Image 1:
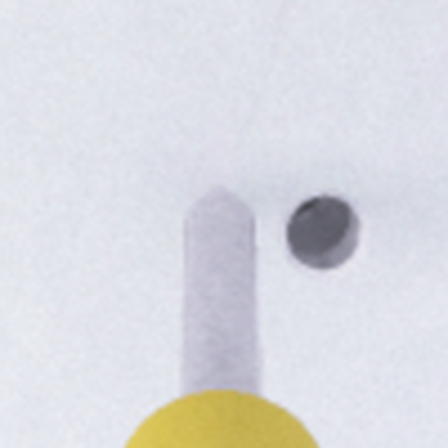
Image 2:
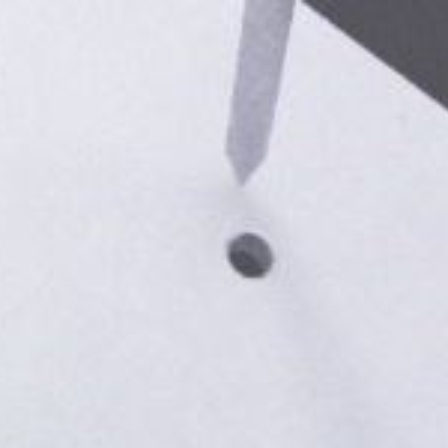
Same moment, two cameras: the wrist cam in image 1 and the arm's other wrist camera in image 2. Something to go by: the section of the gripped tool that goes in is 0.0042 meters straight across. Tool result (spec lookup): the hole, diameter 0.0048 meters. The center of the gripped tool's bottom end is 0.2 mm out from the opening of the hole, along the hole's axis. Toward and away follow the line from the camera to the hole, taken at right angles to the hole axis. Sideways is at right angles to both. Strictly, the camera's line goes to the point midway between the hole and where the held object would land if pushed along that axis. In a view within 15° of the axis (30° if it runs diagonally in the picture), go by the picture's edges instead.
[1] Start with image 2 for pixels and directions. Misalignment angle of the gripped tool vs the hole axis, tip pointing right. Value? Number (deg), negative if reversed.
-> +10

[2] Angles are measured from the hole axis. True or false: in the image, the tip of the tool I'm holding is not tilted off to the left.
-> True

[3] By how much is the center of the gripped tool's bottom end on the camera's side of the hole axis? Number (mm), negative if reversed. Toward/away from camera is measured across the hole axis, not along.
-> -6

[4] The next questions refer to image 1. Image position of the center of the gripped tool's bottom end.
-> (219, 188)

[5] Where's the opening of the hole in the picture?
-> (325, 235)

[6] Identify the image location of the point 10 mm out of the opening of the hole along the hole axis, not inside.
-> (354, 278)

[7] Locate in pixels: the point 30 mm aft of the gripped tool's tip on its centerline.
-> (220, 405)

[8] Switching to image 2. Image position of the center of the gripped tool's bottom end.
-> (241, 182)

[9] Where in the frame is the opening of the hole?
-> (252, 253)

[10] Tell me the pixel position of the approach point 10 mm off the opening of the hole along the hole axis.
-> (279, 208)

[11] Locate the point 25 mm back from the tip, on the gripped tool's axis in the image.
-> (264, 34)

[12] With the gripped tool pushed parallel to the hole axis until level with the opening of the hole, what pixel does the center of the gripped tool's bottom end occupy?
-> (240, 183)

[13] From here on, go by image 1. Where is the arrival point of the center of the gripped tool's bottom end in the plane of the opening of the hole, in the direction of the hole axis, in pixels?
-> (219, 187)

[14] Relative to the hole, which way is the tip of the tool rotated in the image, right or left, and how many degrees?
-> Right, 10 degrees

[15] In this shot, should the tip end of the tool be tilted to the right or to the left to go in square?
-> It should be tilted to the left.

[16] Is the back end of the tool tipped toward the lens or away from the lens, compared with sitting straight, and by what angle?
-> Away from the lens, 3°
